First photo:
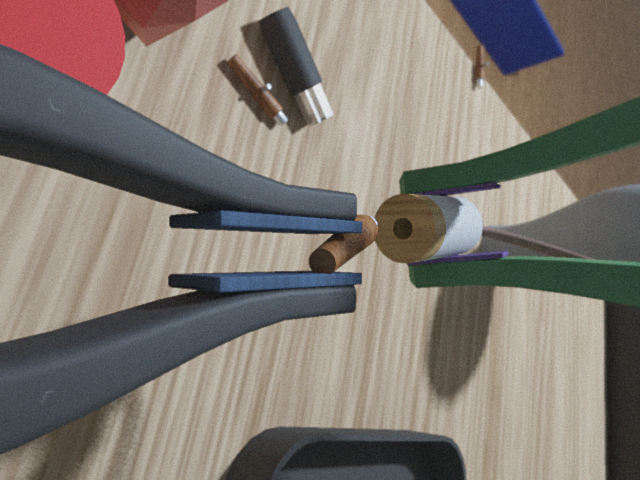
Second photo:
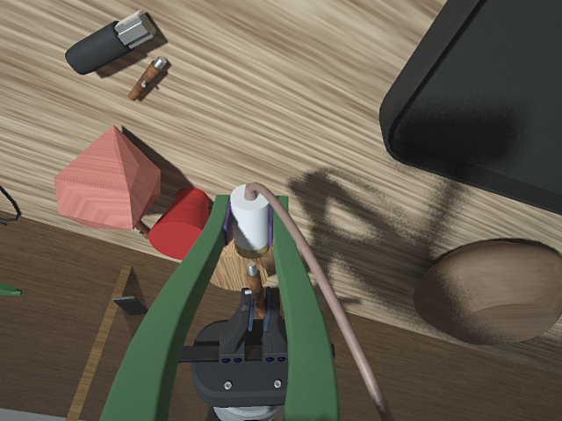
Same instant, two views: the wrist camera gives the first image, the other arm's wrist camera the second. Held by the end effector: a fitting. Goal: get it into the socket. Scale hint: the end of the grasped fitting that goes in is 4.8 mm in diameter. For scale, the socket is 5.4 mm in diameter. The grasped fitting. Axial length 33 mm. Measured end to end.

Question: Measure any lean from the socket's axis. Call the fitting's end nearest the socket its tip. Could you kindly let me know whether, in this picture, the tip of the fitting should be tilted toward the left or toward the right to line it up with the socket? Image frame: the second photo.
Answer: The tip should be tilted toward the right.

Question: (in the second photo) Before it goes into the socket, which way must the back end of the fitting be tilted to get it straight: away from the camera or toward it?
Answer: The back end must be tilted 18° away from the camera.

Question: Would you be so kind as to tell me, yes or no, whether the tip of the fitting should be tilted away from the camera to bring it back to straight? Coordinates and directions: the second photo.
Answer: No

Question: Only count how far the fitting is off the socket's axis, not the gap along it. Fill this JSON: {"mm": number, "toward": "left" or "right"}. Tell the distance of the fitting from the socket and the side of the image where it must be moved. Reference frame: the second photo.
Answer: {"mm": 1, "toward": "right"}
